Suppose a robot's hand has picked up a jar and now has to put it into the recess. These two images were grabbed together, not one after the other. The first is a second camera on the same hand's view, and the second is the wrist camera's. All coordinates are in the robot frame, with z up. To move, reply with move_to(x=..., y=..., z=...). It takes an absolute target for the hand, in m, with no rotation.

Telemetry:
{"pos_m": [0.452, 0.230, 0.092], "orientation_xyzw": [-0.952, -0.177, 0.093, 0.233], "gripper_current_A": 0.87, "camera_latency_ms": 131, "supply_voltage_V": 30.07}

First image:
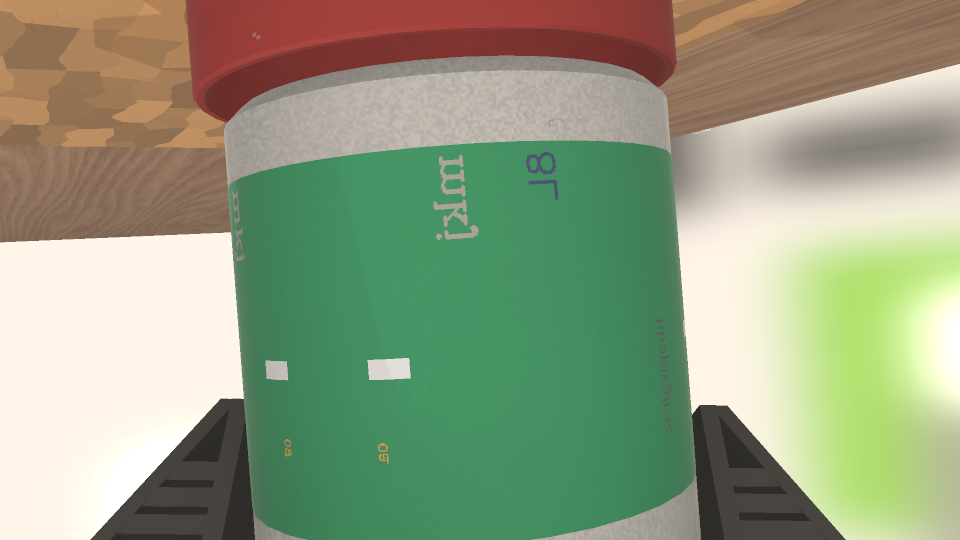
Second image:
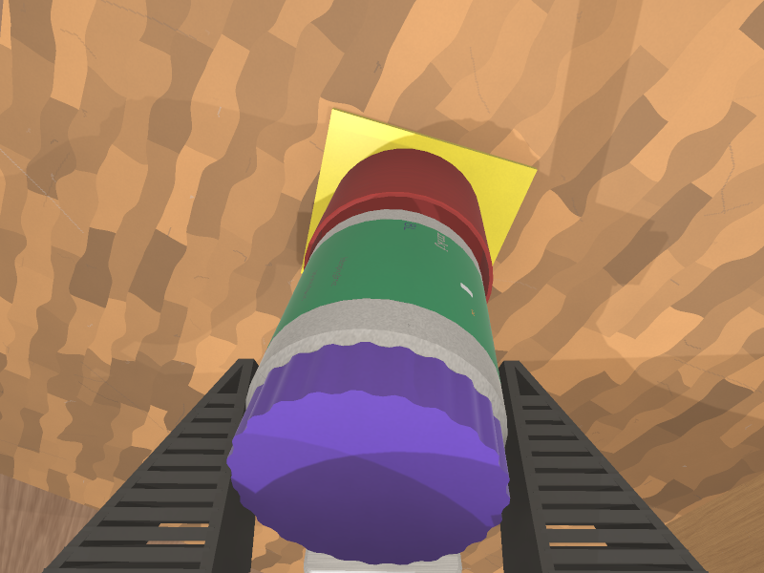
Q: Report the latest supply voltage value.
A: 30.07 V
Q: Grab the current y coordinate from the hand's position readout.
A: 0.230 m
